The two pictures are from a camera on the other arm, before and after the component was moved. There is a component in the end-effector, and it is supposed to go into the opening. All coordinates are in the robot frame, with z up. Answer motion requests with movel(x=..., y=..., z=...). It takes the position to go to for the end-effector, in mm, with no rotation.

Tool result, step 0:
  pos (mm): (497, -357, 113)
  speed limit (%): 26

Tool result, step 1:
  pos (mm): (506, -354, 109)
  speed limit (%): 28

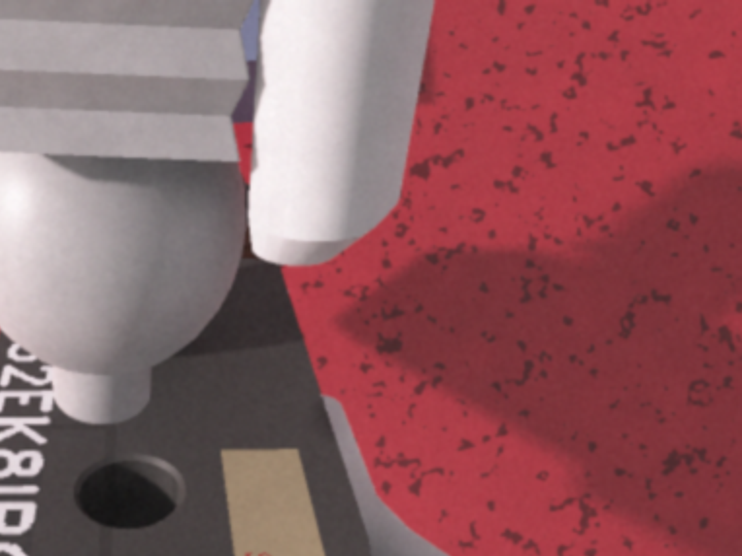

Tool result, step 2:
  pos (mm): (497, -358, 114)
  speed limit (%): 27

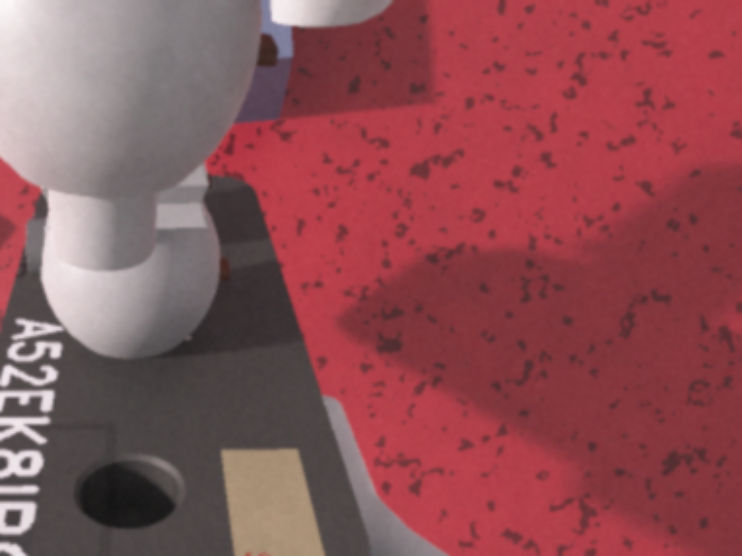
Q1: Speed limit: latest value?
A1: 27%
